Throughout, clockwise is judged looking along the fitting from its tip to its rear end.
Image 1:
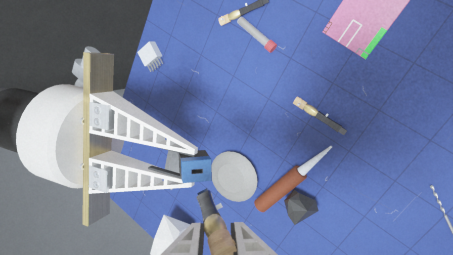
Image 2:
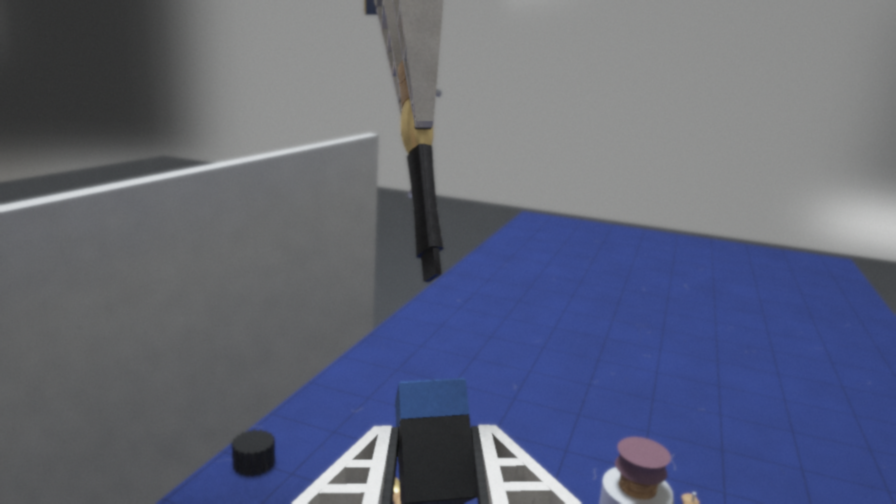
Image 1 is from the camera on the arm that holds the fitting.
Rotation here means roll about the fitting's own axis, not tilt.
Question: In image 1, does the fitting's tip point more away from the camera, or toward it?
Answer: Away

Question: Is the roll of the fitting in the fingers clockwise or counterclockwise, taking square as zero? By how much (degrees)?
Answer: Clockwise, 24.8°
